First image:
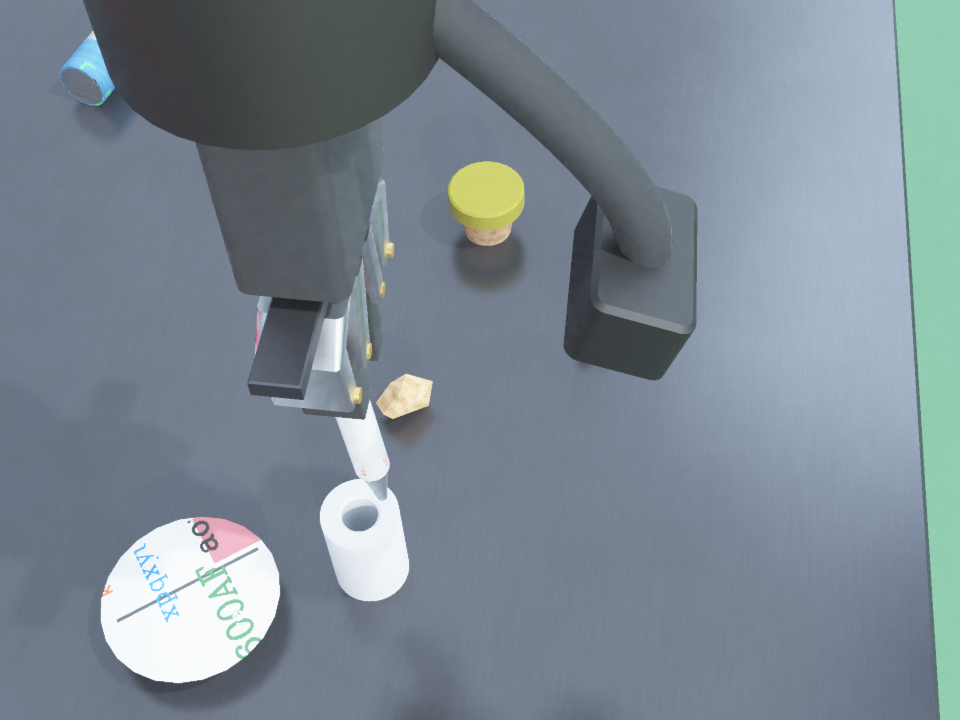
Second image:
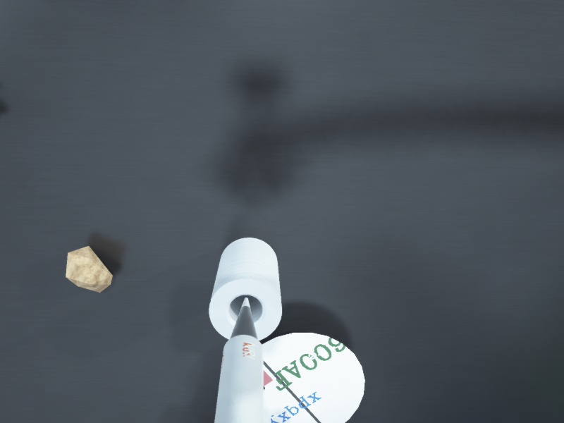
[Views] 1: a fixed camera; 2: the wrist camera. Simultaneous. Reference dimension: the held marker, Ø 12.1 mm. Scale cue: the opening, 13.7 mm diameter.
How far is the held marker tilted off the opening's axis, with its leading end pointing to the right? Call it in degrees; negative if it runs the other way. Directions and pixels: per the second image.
-0.4
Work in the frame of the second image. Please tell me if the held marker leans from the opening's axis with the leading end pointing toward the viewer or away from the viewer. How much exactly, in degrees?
Toward, 3.8°
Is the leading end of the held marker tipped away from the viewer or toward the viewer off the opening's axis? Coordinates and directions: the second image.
Toward
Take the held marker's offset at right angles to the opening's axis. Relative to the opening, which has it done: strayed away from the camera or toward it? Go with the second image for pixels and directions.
toward
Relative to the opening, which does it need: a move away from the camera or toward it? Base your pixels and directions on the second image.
away
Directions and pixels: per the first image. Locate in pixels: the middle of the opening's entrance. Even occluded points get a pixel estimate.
(359,513)
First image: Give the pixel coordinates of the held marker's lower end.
(385,506)
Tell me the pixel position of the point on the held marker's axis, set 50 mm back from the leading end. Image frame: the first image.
(360,432)
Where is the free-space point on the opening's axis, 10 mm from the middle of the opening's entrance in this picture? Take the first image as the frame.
(356,500)
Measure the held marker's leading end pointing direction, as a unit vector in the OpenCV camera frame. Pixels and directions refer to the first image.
[0.09, 0.58, 0.81]
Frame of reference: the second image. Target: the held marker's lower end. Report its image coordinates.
(246,298)
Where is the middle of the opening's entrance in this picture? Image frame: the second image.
(245,311)
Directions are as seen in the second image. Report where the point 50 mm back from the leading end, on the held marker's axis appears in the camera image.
(240,408)
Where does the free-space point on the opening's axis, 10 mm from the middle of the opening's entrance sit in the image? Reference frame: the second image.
(244,325)
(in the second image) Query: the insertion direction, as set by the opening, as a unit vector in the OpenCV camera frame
[-0.05, -0.29, 0.95]
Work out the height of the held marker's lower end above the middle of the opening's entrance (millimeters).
9.1 mm
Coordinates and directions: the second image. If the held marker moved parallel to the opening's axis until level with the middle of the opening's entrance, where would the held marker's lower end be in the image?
(247,287)
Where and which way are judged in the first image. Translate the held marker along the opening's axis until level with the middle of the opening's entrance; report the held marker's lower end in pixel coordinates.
(388,517)
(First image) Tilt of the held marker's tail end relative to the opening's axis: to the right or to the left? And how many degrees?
Left, 3.6°
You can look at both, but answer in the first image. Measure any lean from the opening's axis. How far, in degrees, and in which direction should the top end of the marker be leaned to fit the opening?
3.6° to the right
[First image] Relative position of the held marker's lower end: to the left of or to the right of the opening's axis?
Right
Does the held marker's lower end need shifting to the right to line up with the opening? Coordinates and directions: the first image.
No
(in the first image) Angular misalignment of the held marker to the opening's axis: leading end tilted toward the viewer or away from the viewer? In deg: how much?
Toward, 1.3°
